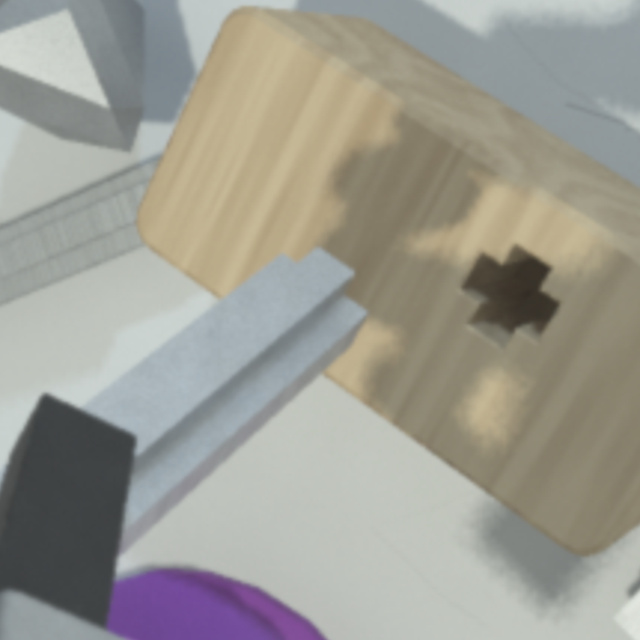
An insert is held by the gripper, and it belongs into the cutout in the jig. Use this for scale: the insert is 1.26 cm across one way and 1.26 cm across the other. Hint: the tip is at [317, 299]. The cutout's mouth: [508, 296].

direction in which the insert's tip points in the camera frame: [0.49, -0.44, 0.75]
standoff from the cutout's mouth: 44.5 mm
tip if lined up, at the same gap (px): [367, 335]
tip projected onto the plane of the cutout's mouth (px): [464, 267]

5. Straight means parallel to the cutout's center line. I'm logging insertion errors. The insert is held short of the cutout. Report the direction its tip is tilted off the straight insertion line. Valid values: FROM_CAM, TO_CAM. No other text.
TO_CAM

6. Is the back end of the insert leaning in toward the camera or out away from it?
away

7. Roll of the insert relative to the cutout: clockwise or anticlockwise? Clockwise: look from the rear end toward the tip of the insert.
clockwise

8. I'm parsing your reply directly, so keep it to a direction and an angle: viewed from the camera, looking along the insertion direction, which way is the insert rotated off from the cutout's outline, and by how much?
clockwise 3.8°

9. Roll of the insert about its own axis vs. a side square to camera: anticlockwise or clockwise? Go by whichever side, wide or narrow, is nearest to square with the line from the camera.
anticlockwise

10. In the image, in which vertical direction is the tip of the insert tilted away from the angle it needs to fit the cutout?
Up

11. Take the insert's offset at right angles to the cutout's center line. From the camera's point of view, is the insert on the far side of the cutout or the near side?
The far side

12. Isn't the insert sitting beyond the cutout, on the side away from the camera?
Yes
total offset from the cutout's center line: 7.7 mm
